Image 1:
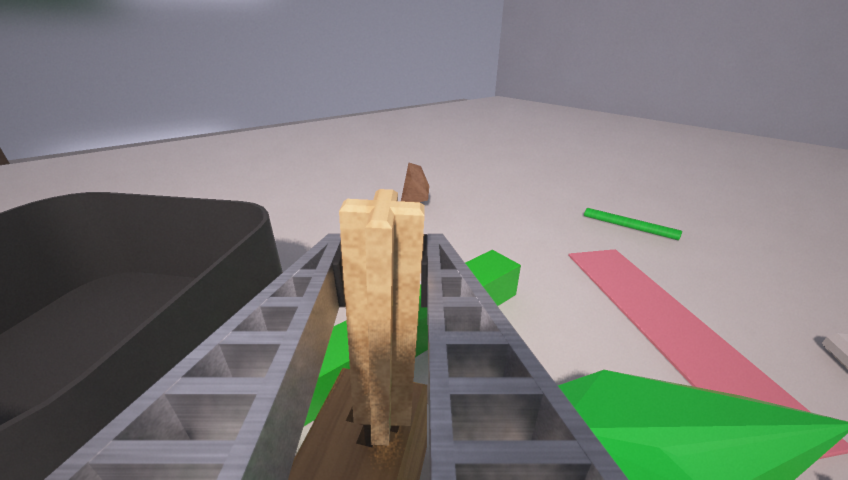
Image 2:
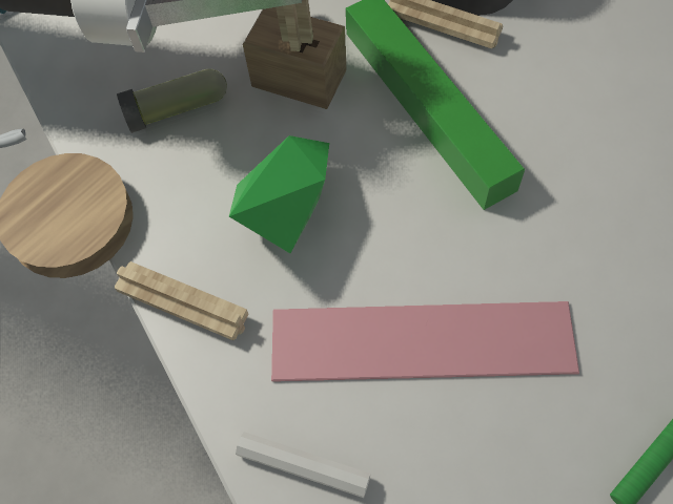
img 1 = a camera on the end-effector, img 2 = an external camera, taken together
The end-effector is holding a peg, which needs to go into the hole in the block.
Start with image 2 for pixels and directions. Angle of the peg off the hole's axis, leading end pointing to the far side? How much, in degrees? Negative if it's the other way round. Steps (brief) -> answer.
If it were straight, the peg would be seen about 42° from end-on
It's seen about 38° from end-on
Its tail end leans 42 - 38 = 4° to the near side, so its leading end points to the far side
Answer: 4

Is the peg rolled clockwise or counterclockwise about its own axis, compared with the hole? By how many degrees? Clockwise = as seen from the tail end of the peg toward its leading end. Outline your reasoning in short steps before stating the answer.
Across its leading end, its midline runs from (285,38) to (310,41)
Matched to the hole, that would run from (285,36) to (310,43)
So it's rolled about 13° counterclockwise
Answer: counterclockwise, 13°

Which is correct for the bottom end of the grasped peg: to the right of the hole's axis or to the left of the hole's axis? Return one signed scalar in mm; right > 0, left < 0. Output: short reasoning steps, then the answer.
Leading end at (297,39), hole at (304,40)
Gap along the axis ≈ 4.6 mm
Pushed straight in, it lands at (298,44)
Its miss has a component of 6.0 px left
Scale that way ≈ 1.56 px/mm
Offset = 6.0 / 1.56 = 3.8 mm
Answer: -3.8

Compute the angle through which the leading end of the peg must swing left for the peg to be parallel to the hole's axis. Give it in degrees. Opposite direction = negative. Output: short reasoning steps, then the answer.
Leading end at (297,39)
30 mm back along its center line: (292,8)
If it were straight, that would be at (293,5)
The difference has a component of 1.2 px left
At about 1.67 px/mm, that's 1.2 / 1.67 = 0.7 mm
Its tail end leans asin(0.7 / 30) = 1° that way, so its leading end points right
Answer: 1

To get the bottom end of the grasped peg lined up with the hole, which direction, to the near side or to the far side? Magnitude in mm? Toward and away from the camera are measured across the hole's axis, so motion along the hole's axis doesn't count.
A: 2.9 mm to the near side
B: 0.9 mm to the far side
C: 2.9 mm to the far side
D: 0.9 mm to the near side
C
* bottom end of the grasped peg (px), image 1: (383,419)
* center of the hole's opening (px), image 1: (373,419)
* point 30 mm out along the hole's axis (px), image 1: (367,361)
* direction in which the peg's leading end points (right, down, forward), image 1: [-0.06, 0.86, 0.51]
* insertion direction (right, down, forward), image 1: [0.00, 0.87, 0.50]
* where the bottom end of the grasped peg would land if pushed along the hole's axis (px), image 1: (383,427)
